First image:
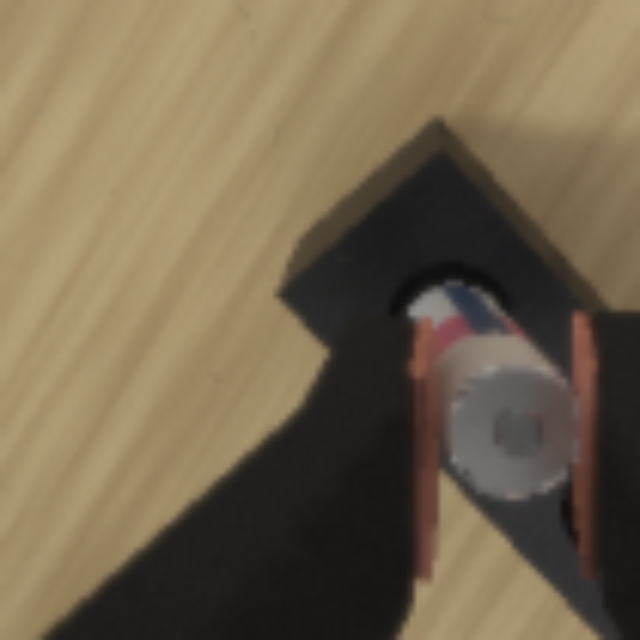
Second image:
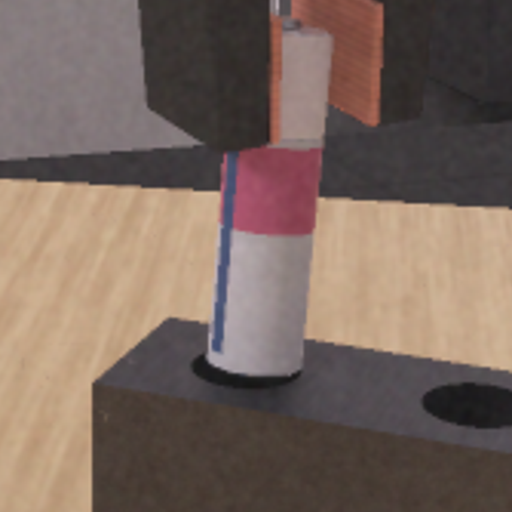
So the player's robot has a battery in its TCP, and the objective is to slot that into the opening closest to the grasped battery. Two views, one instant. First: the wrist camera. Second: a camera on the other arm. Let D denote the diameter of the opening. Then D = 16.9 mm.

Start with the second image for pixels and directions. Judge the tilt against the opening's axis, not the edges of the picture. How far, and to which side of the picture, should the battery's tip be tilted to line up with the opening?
3° to the right
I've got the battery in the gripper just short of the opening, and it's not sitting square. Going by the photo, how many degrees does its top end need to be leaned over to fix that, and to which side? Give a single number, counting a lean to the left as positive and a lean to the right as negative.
3°
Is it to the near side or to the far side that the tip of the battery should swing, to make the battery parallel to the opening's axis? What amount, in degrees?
7° to the far side
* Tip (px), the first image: (453, 335)
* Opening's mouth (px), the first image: (449, 322)
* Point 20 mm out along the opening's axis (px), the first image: (453, 364)
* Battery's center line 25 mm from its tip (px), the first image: (480, 376)
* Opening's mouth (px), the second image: (246, 367)
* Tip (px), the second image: (254, 364)
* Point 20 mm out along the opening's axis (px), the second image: (250, 240)
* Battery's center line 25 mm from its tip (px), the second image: (269, 200)
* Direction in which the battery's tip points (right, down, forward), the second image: [-0.11, 0.95, 0.29]
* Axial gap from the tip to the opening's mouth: 1.0 mm
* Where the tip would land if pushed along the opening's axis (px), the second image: (254, 370)
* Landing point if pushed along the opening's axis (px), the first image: (453, 333)
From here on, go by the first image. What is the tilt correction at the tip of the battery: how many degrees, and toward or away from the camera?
4° toward the camera
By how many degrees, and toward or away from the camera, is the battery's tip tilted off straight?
4 degrees, away from the camera.
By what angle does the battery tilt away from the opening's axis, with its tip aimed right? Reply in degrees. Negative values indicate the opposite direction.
-6
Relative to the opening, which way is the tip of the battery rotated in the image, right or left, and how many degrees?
Left, 6 degrees
